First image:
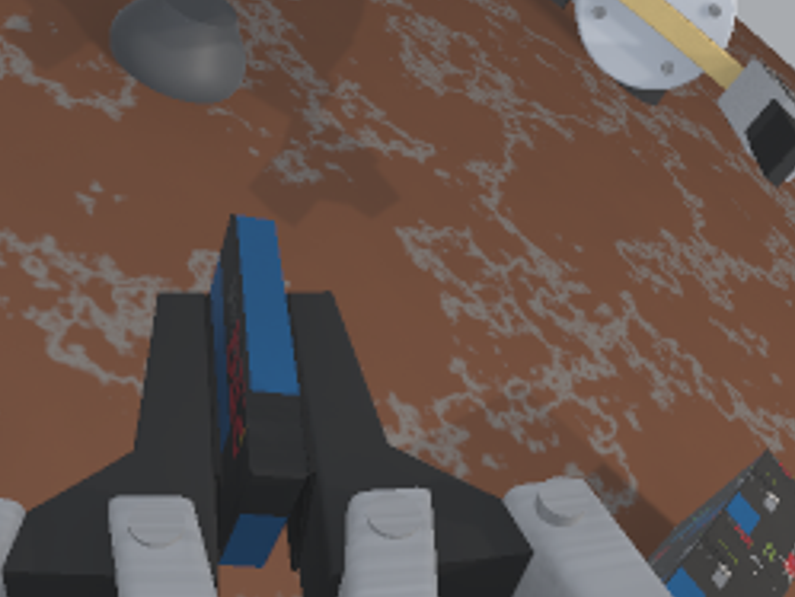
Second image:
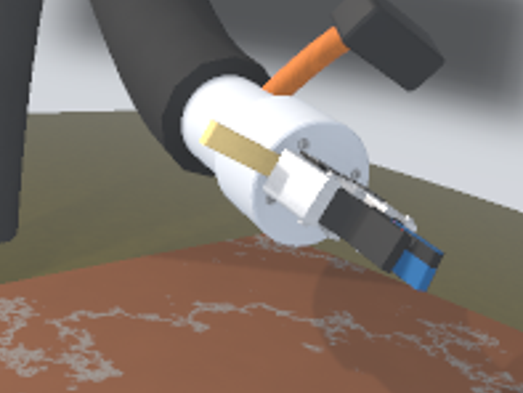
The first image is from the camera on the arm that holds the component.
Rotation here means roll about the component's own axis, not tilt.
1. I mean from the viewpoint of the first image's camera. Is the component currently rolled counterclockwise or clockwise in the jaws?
Clockwise
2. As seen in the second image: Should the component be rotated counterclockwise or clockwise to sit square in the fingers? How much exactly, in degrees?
10° clockwise
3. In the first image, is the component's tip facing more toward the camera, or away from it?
Away
